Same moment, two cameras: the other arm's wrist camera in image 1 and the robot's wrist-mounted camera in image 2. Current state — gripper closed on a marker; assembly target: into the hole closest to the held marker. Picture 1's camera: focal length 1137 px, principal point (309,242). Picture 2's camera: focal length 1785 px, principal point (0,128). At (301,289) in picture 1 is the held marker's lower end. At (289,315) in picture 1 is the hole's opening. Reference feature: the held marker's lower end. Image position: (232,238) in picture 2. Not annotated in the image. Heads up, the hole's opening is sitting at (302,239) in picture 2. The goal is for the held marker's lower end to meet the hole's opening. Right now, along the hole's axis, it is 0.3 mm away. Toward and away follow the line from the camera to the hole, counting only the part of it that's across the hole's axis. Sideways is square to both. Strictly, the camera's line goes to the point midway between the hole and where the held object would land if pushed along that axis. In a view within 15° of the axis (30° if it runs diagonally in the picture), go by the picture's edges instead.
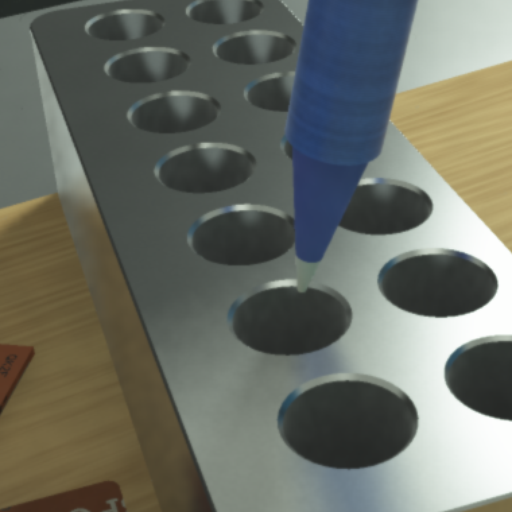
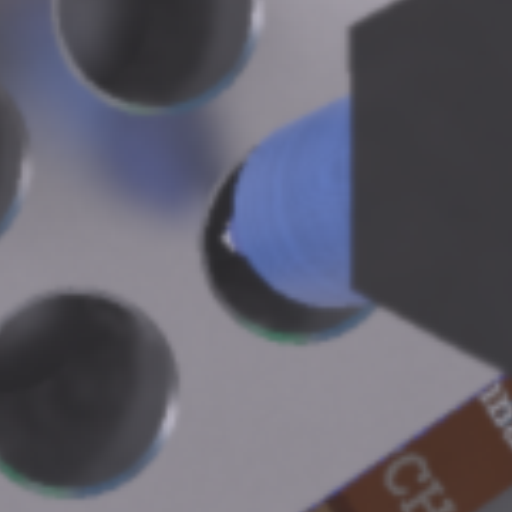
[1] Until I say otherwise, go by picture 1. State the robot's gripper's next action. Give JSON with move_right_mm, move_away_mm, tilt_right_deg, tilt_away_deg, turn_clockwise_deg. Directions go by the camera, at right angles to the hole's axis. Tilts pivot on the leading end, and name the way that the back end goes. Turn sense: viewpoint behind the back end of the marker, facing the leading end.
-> {"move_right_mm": -2.2, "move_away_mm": -6.7, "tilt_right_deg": -11, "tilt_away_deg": 3, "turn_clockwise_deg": 0}
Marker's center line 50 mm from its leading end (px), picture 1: (359,16)
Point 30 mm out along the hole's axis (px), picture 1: (282,153)
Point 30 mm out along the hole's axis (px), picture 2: (417,287)
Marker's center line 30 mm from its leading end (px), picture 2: (329,210)
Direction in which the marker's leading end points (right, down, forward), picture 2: [-0.13, 0.13, 0.98]
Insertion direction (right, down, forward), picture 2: [-0.14, -0.07, 0.99]
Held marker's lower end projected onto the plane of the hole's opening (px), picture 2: (231,237)
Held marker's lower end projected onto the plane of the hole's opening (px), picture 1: (301,291)

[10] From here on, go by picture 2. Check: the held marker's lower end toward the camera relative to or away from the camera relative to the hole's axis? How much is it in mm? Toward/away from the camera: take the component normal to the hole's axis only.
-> Toward, 6.5 mm

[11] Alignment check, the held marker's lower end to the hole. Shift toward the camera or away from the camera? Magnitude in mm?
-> Away, 6.5 mm
